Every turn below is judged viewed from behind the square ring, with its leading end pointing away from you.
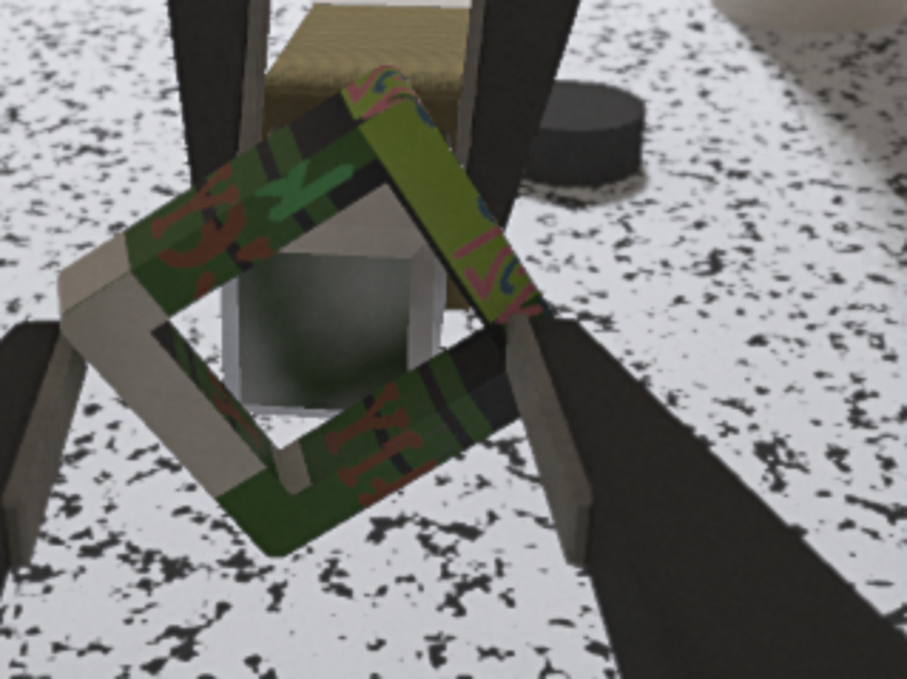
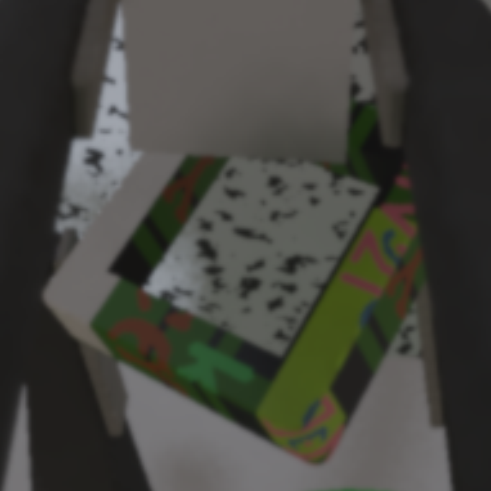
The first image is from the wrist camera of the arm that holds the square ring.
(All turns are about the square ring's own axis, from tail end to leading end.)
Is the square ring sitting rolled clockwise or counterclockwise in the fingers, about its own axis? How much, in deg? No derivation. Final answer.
Counterclockwise, 31°

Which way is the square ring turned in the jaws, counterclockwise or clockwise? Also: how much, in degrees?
Counterclockwise, 31°
